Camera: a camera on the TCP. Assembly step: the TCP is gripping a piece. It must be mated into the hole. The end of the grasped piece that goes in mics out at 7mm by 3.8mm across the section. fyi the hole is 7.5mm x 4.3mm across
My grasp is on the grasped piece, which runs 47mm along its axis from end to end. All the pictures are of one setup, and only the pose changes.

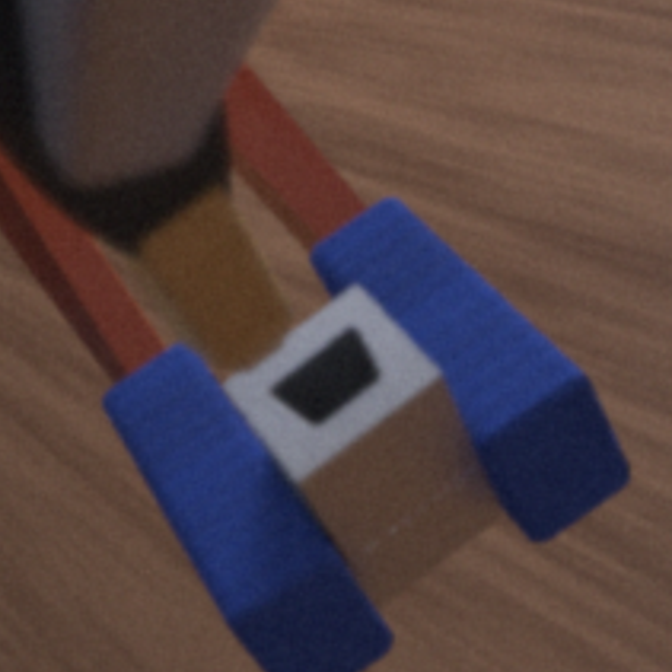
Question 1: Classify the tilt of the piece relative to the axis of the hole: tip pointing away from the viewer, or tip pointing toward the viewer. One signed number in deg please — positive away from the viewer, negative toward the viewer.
-3

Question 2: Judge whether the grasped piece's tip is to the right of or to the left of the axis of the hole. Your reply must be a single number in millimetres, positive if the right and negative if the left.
-3

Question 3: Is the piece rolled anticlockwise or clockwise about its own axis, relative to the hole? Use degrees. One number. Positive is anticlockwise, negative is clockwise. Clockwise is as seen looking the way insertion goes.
0
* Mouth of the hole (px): (328, 379)
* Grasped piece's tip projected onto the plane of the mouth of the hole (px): (311, 438)

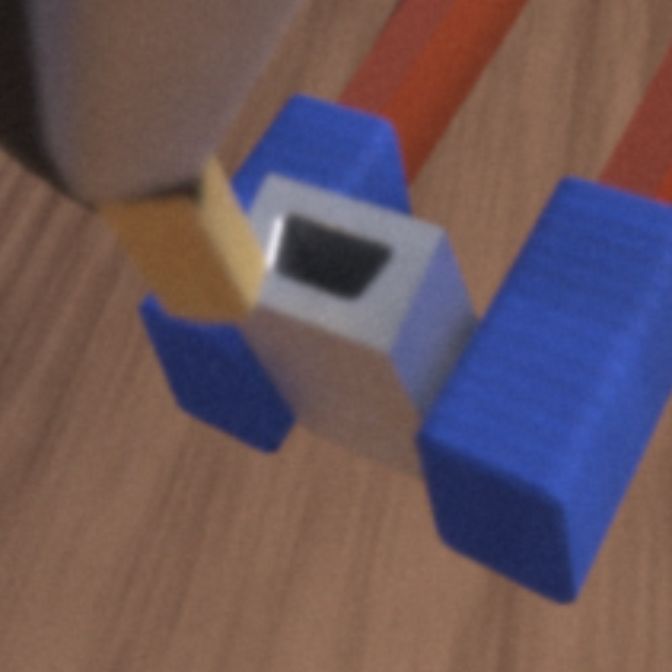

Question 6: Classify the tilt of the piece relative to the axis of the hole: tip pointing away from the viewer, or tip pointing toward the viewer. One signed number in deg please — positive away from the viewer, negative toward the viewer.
0

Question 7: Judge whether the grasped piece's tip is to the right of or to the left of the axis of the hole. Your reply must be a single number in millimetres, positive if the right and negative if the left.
-7

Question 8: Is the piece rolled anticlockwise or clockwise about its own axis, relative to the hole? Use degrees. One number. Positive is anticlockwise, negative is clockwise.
24
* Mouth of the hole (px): (324, 257)
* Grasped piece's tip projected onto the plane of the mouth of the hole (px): (228, 317)

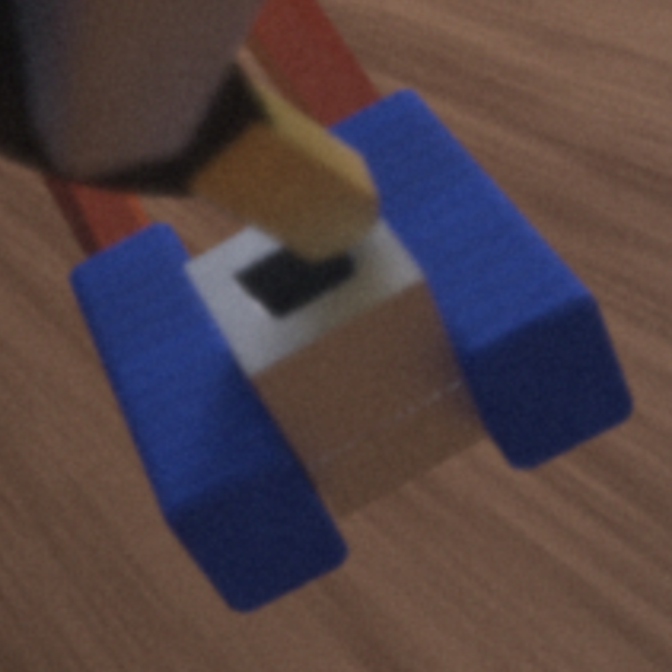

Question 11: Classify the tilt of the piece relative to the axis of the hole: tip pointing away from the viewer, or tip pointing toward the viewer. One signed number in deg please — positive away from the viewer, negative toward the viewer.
3

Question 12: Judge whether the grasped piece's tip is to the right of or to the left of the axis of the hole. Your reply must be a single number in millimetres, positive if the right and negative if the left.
4

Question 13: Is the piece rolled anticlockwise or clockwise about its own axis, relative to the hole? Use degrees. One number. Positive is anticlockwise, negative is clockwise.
0
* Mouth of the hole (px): (298, 270)
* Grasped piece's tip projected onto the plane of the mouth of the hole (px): (357, 235)

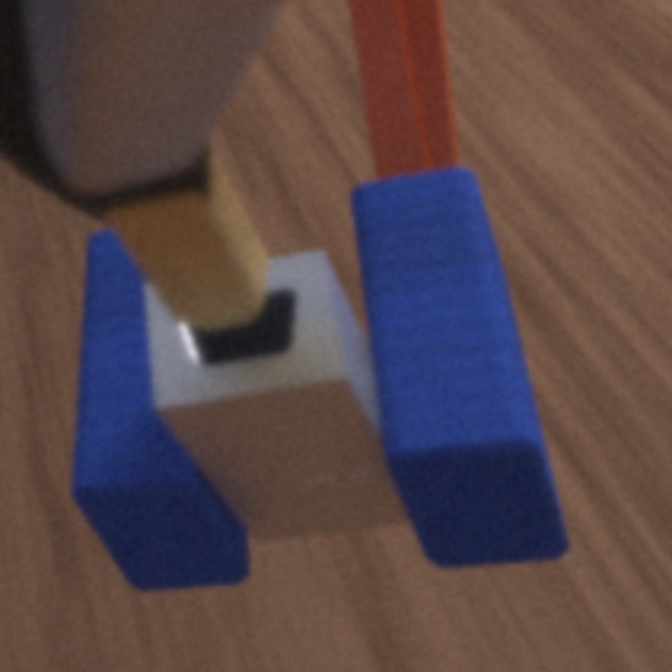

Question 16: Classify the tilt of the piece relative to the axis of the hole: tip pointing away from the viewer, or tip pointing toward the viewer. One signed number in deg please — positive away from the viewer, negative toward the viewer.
0

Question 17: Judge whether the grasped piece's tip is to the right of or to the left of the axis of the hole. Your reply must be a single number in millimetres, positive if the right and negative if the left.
0

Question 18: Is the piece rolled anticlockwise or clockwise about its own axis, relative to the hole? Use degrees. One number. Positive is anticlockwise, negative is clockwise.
0
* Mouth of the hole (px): (240, 327)
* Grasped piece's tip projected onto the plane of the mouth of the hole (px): (238, 328)

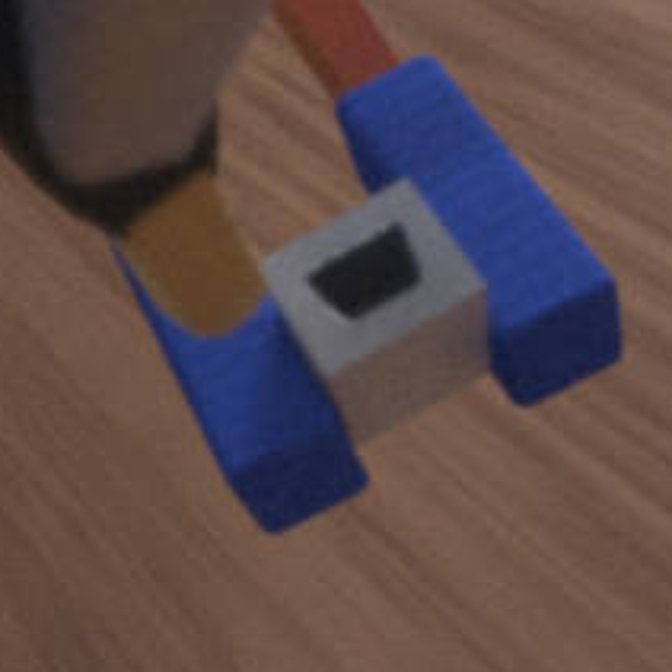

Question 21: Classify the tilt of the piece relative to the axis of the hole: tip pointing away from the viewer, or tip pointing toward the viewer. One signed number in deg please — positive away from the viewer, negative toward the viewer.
-13

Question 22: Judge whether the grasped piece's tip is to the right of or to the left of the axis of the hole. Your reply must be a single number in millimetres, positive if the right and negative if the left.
-9

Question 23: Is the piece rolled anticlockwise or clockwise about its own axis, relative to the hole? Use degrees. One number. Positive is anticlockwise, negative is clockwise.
9
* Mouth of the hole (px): (367, 275)
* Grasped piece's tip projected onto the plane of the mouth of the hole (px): (249, 345)
